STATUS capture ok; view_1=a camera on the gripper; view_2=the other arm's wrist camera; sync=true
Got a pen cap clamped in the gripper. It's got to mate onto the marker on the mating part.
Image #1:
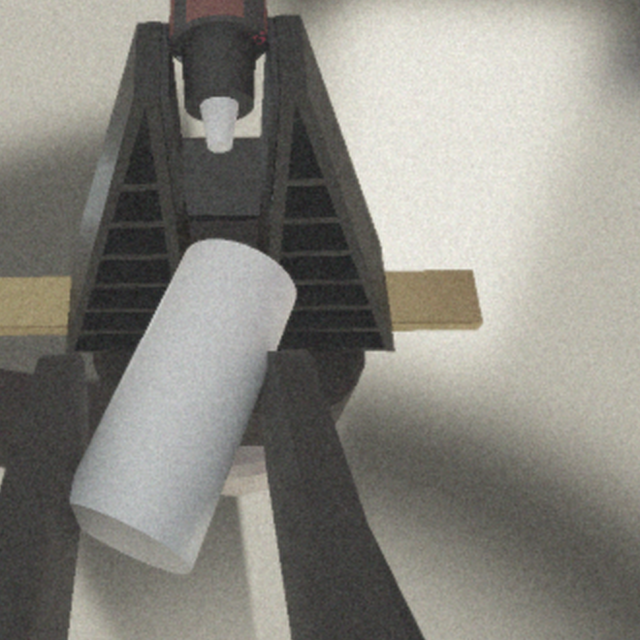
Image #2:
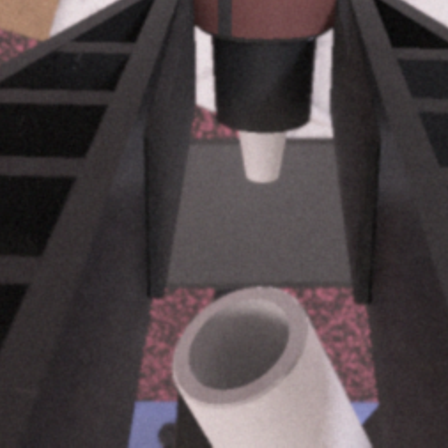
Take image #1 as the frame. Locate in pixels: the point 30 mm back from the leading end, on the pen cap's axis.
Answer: (145, 489)
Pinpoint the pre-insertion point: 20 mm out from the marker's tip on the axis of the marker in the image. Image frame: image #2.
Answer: (260, 351)
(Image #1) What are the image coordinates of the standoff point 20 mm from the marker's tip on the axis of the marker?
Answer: (221, 286)
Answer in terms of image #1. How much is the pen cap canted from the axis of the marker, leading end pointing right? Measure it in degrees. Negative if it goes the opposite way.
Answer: 21
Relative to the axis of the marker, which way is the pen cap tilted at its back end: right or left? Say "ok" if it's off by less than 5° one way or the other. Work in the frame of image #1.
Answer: left
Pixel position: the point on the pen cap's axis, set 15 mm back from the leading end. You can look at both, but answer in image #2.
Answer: (287, 431)
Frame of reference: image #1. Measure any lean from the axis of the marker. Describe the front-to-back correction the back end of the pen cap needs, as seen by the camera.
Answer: Leaning away from the camera
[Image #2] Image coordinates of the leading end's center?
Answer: (238, 342)
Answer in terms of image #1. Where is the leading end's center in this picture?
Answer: (239, 276)
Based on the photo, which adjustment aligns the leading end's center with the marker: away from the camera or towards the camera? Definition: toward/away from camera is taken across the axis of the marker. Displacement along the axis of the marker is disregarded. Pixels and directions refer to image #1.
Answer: towards
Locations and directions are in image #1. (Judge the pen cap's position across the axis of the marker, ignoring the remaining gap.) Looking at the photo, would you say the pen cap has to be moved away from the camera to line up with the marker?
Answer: No
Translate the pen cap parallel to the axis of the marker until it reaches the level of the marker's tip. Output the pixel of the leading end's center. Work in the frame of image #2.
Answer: (239, 179)
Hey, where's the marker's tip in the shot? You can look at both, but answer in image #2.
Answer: (262, 175)
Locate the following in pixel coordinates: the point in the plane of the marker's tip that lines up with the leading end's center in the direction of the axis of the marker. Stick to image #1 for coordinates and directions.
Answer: (236, 150)
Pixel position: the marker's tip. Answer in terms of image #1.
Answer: (219, 147)
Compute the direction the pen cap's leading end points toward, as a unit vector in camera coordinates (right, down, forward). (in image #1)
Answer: [0.41, -0.75, 0.52]
